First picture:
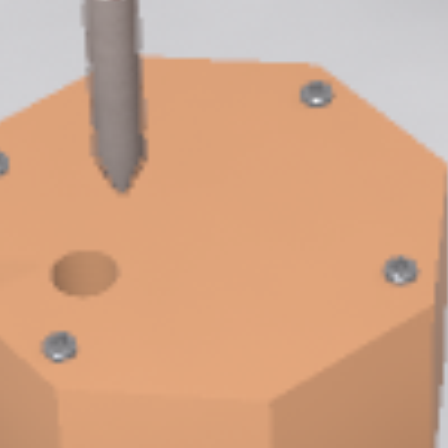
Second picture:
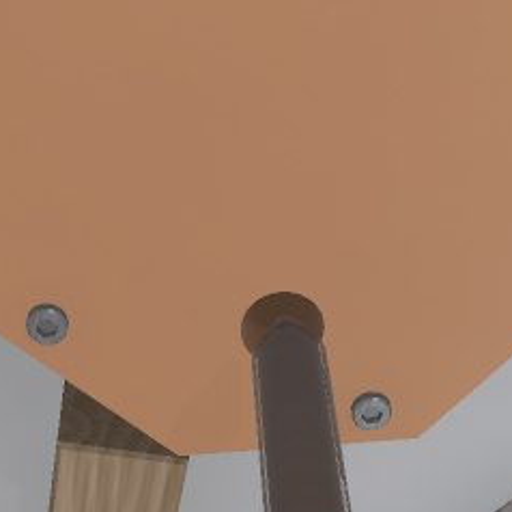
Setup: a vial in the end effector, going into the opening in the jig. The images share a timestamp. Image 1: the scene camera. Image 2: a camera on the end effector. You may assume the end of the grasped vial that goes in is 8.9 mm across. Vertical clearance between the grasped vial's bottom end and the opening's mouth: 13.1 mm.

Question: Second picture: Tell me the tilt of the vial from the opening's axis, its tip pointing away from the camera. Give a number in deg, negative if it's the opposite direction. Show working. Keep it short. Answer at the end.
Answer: If it were straight, the vial would be seen about 31° from end-on
It's seen about 31° from end-on
Its rear end leans 31 - 31 = 0°
So: 0
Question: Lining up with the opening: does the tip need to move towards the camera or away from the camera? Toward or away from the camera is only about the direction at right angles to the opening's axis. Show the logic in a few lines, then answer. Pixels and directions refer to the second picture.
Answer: The second picture: tip at [284, 323], opening at [282, 329]
The first picture: tip at [122, 191], opening at [84, 273]
Let g be the gap along the axis, d the offset away from the second picture's camera, and s the offset to the right in the second picture
s ≈ 0.4 mm
In the second picture it looks -0.6 mm out along the axis: 0.52 g + 0.85 d = -0.6
In the first picture it looks 12.9 mm out along the axis: 0.73 g - 0.41 d - 0.55 s = 12.9
Solving: g = 13.1 mm, d = -8.7 mm
So: away
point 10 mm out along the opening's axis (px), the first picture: [81, 229]
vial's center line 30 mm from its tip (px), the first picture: [113, 52]
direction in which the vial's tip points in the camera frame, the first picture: [0.05, 0.75, 0.66]
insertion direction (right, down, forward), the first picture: [0.06, 0.75, 0.66]
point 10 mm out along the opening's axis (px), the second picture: [286, 370]
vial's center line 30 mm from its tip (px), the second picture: [302, 472]
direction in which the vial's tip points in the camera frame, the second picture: [-0.01, -0.67, 0.74]
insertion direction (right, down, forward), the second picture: [0.00, -0.67, 0.74]
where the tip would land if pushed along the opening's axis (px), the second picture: [279, 270]
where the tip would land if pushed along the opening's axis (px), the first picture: [126, 249]
